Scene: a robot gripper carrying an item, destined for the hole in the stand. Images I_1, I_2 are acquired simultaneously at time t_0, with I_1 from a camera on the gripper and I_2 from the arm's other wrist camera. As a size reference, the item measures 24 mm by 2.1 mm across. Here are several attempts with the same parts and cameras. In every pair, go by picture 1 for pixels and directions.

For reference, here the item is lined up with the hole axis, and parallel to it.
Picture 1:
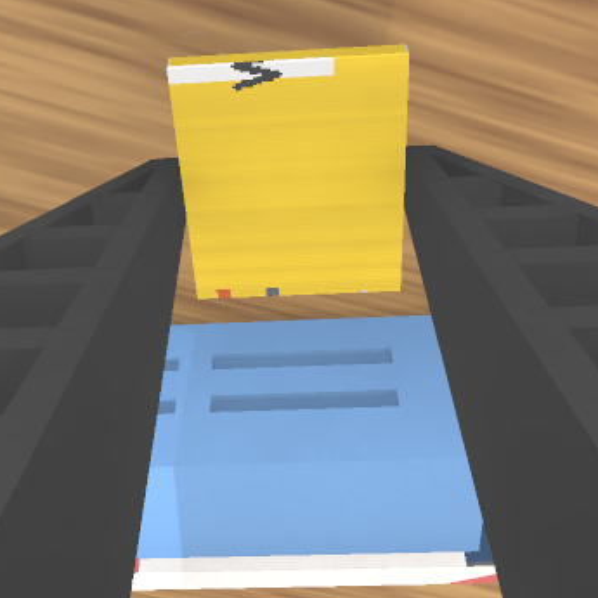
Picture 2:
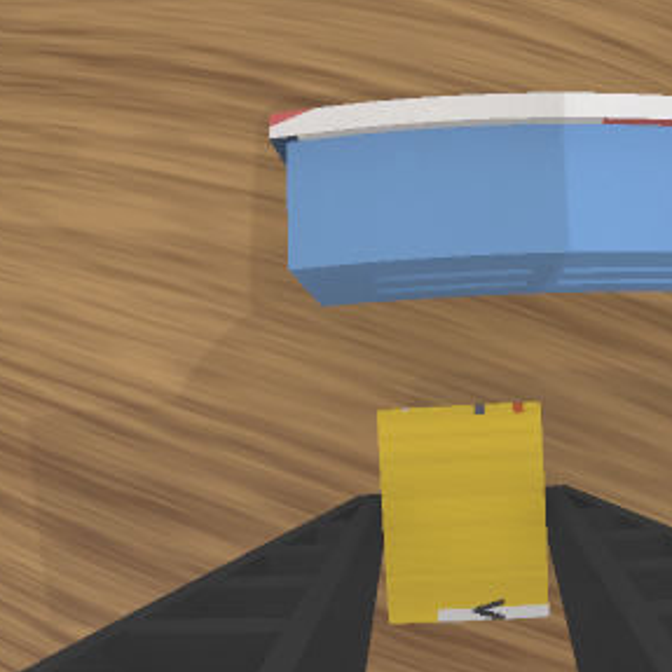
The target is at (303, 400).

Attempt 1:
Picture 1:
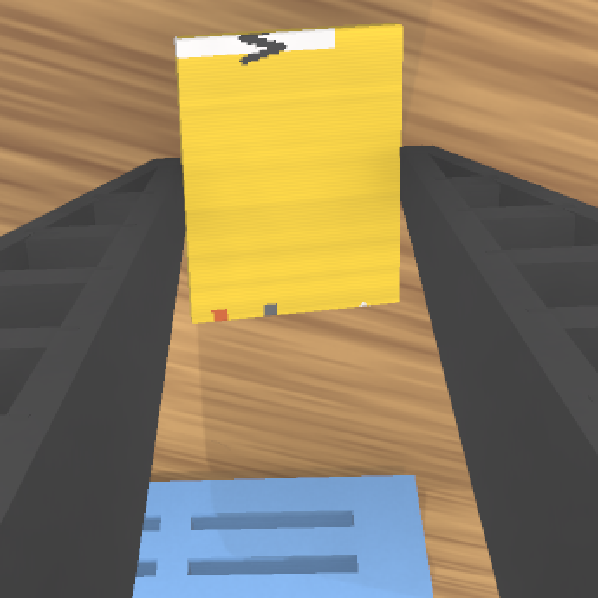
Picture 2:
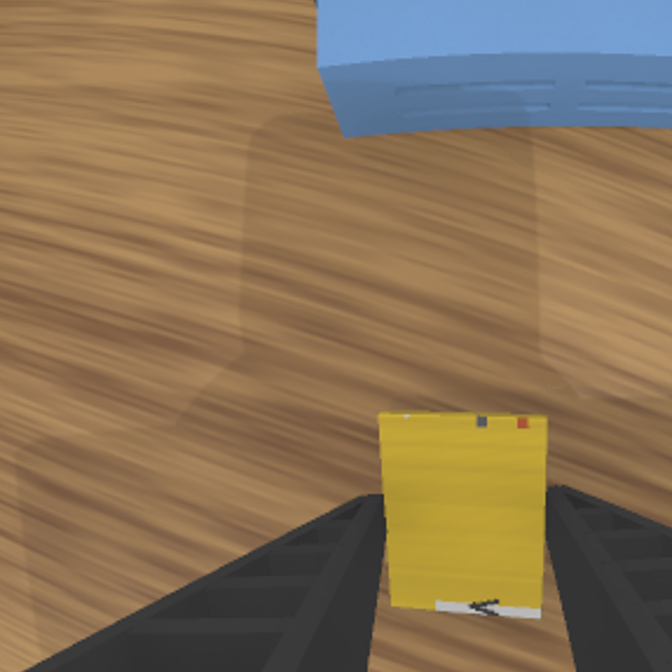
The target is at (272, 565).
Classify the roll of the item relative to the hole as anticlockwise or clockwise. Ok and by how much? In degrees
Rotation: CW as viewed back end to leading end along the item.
Anticlockwise, 11°
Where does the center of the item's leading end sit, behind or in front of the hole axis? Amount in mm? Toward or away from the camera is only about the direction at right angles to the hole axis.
0 mm
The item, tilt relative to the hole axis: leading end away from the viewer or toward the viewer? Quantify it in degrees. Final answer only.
Toward, 19°

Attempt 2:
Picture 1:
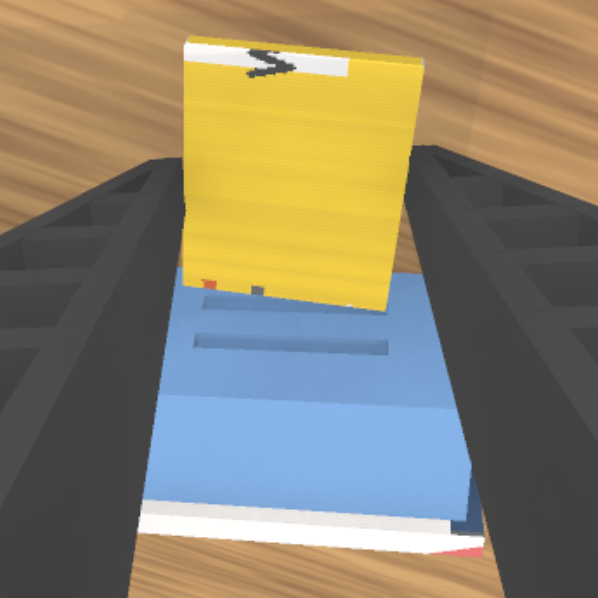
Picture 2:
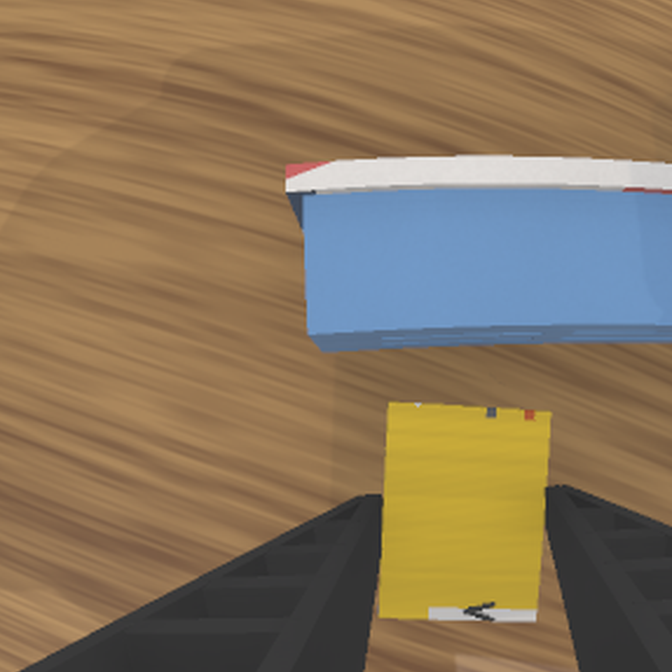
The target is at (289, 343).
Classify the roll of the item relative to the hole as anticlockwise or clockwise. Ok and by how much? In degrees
Clockwise, 1°
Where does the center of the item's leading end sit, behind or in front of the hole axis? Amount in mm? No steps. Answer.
In front, 3 mm
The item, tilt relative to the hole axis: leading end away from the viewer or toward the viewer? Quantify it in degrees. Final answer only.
0°

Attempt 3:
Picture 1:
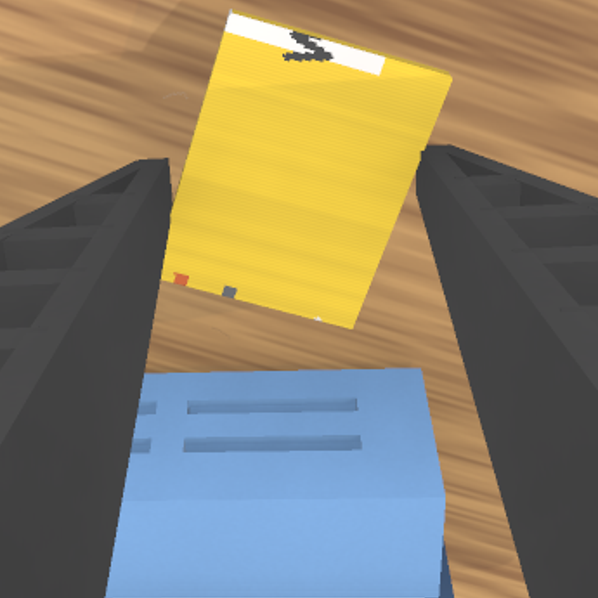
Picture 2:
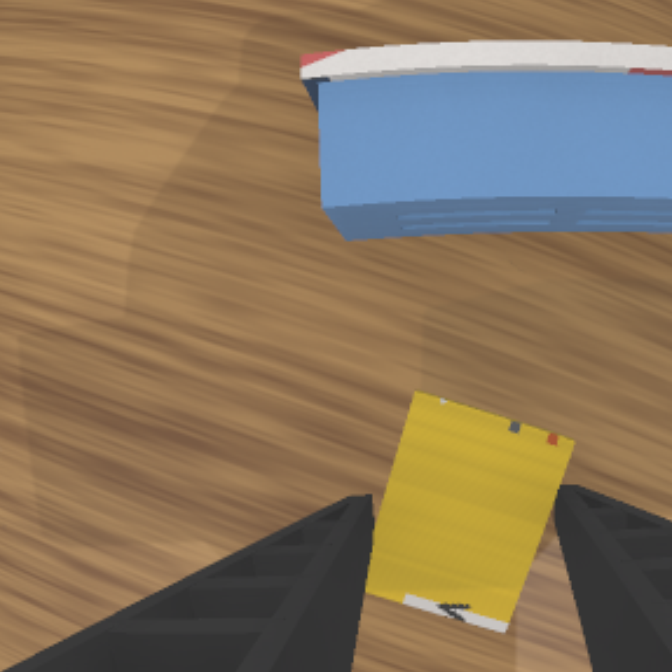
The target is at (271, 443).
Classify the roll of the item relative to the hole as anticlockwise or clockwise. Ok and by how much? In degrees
Anticlockwise, 1°
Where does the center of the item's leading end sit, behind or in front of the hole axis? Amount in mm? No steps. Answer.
In front, 8 mm
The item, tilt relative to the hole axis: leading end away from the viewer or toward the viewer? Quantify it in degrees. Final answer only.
Toward, 6°
